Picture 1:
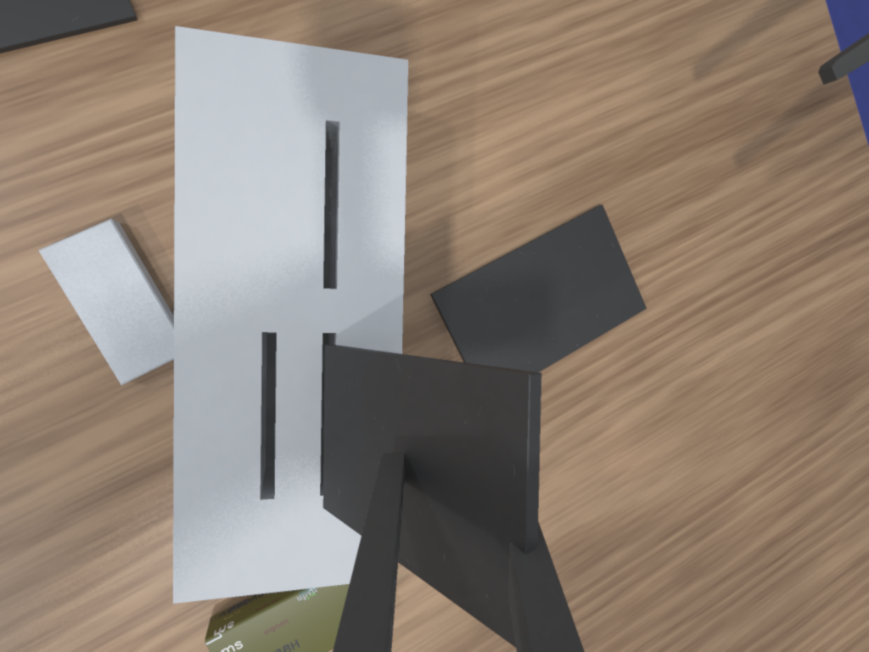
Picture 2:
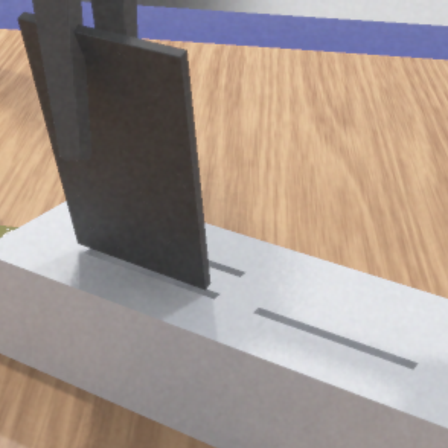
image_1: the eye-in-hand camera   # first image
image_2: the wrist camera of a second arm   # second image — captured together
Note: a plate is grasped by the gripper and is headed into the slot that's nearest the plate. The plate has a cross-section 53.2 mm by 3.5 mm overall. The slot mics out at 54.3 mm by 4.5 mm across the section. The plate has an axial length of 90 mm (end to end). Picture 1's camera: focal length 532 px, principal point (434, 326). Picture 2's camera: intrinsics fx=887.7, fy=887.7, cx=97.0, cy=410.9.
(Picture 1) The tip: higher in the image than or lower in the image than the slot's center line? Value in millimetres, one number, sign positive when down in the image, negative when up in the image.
3.3
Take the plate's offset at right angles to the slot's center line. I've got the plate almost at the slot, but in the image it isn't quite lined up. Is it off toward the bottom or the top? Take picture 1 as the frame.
bottom
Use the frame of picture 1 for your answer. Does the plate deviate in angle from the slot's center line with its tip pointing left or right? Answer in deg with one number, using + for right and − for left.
-21
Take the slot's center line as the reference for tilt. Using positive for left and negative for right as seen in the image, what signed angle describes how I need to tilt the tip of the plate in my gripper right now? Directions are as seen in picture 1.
-21°
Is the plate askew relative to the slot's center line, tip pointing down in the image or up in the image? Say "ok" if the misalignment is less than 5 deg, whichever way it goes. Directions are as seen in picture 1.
ok
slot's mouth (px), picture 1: (328, 414)
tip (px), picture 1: (328, 426)
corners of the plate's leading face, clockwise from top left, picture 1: (324, 344), (334, 344), (332, 505), (322, 507)
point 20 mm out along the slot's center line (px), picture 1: (332, 428)
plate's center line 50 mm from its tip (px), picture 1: (414, 462)
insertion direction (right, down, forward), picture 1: [-0.26, -0.05, 0.97]
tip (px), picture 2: (142, 263)
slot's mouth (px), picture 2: (149, 272)
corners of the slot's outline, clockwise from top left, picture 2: (82, 252), (90, 248), (220, 293), (214, 299)
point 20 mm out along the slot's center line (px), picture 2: (153, 220)
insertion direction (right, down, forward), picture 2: [-0.03, 0.79, 0.61]
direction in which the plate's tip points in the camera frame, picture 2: [0.17, 0.55, 0.82]
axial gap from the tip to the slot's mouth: 2.6 mm
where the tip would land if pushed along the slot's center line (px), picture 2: (141, 269)
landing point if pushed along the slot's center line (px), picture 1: (328, 424)
